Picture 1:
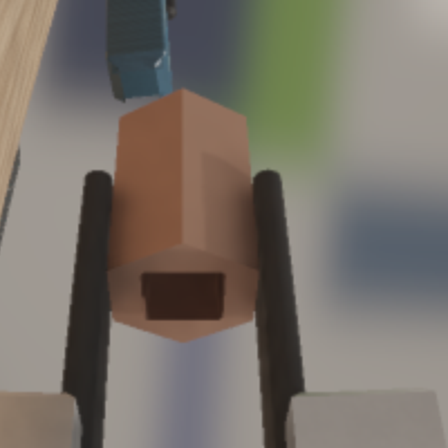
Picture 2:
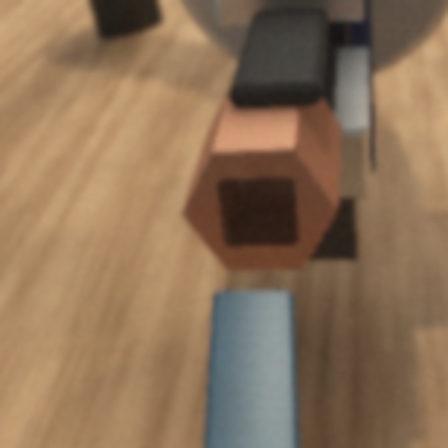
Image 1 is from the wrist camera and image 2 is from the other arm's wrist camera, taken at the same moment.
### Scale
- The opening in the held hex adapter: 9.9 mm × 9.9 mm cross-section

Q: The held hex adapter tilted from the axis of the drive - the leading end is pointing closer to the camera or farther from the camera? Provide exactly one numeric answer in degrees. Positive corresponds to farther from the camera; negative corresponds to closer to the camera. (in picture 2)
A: -3

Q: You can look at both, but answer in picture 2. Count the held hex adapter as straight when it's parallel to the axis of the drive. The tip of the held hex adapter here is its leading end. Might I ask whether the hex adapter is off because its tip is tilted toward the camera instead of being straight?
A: Yes

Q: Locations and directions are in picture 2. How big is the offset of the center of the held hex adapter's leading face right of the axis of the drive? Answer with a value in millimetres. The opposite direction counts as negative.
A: 0.6

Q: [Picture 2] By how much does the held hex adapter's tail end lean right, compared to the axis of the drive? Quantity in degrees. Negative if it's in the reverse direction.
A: 5

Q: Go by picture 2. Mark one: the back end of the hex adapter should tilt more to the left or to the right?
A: left

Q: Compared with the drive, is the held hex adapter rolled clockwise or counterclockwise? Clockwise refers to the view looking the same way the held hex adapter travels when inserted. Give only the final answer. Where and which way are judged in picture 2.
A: Clockwise

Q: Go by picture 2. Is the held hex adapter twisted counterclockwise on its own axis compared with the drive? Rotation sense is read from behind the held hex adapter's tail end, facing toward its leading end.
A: No

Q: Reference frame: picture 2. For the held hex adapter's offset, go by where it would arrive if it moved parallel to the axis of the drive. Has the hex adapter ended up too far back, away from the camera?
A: No

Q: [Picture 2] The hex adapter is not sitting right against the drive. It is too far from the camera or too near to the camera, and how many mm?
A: Too near to the camera, by 5.9 mm.
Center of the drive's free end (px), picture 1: (140,84)
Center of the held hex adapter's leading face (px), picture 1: (182,142)
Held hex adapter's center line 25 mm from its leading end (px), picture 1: (183,282)
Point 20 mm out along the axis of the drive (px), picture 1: (143,182)
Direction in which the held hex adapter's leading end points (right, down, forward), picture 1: [-0.01, -0.71, 0.70]
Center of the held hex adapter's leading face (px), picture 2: (258,212)
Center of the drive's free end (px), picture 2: (252,314)
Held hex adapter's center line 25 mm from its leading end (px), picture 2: (273,133)
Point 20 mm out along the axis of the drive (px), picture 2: (253,225)
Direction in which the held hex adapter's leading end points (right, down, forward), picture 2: [-0.09, 0.68, -0.73]
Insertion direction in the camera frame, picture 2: [-0.01, 0.72, -0.70]
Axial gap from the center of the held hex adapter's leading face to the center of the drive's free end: 13.8 mm
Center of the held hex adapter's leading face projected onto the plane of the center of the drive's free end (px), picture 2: (258,274)
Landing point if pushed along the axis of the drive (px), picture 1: (177,77)
